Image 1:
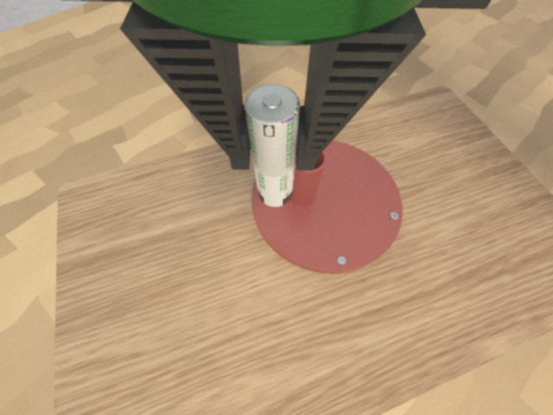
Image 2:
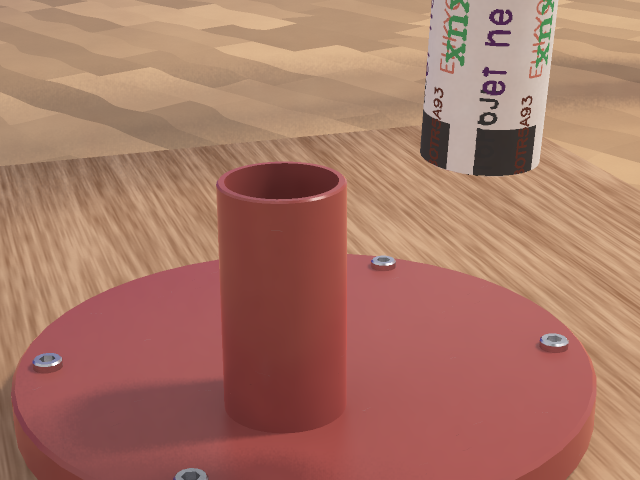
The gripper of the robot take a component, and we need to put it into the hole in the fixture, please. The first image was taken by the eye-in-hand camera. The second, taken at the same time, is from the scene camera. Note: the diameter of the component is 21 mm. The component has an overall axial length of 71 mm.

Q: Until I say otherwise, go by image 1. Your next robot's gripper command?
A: Tilt the component's top 3° away from the viewer, pivoting on its tip. Shift the component 18.9 mm to the right and 39.3 mm away from the viewer. Then push it straight in.
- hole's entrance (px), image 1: [308, 157]
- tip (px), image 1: [275, 191]
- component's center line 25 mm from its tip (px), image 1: [274, 168]
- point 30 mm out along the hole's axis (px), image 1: [314, 126]
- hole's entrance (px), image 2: [281, 180]
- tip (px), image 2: [479, 157]
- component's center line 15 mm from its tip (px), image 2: [487, 75]
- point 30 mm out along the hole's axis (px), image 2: [278, 30]
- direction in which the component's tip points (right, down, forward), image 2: [-0.04, 0.92, 0.39]
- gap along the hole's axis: 12.2 mm
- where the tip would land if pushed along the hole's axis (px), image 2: [476, 222]
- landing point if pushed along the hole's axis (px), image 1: [275, 201]
